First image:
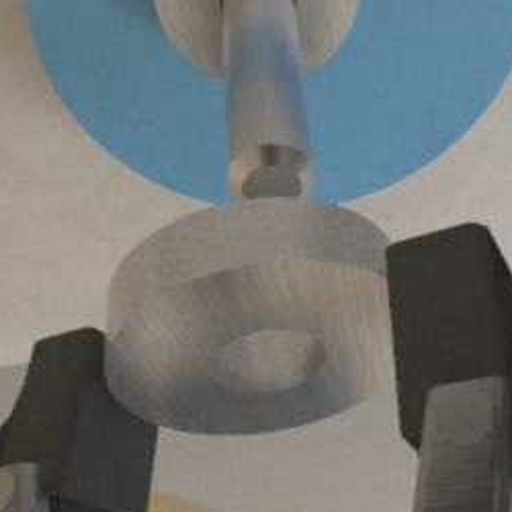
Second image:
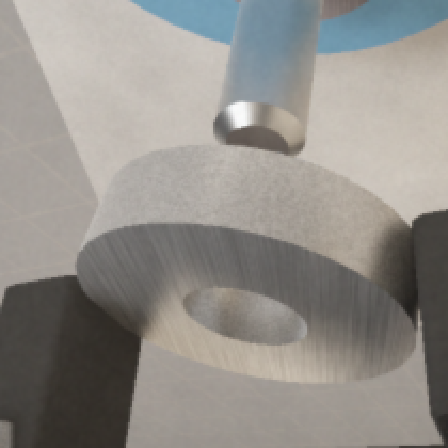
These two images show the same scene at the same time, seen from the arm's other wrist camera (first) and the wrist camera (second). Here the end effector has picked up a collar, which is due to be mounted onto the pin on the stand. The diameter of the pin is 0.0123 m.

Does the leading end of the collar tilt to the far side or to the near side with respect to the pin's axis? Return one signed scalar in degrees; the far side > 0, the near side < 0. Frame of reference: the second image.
-2
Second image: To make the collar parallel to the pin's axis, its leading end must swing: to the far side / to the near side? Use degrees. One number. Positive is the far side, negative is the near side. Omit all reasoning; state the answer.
2
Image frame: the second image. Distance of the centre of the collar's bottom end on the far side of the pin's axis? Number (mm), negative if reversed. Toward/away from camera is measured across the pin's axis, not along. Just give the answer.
-2.9
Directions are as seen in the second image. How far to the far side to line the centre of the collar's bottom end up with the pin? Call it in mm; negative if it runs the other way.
2.9
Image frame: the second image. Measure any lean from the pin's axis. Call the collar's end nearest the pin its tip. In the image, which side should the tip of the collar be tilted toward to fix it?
Left
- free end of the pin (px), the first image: (272, 188)
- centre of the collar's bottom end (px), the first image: (258, 302)
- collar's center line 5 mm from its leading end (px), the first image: (264, 335)
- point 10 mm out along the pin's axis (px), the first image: (276, 244)
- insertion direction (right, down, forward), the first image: [-0.09, -0.81, 0.58]
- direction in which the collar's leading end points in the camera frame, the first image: [-0.18, -0.78, 0.60]
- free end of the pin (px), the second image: (257, 146)
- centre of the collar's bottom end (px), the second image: (263, 247)
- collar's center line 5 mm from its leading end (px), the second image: (253, 286)
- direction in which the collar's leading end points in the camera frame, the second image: [0.19, -0.84, 0.50]
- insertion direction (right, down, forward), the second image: [0.09, -0.84, 0.53]
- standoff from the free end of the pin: 16.8 mm
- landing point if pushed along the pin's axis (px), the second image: (280, 136)
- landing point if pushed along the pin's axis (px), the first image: (253, 203)
